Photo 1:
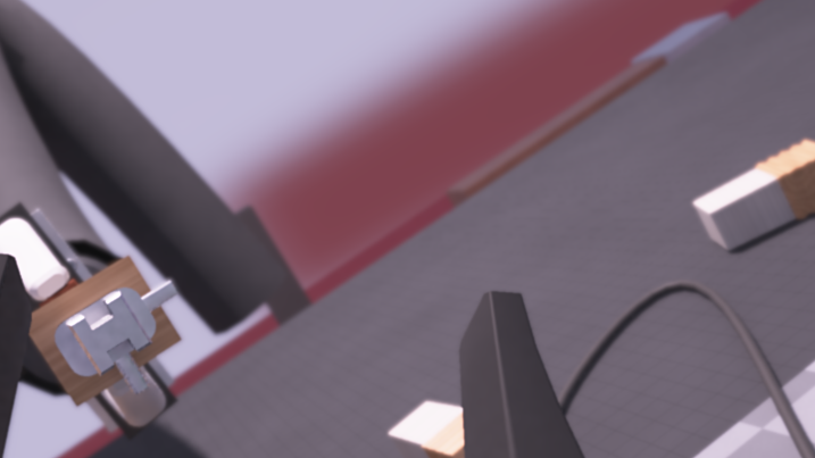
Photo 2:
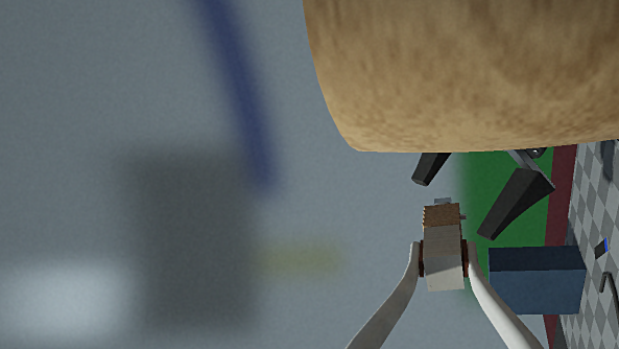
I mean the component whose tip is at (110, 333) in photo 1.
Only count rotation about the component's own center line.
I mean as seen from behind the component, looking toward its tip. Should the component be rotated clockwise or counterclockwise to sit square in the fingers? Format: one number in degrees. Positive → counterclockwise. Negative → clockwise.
-6

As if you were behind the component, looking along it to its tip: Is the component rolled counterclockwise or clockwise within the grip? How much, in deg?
counterclockwise, 6°

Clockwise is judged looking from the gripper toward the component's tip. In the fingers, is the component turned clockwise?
no
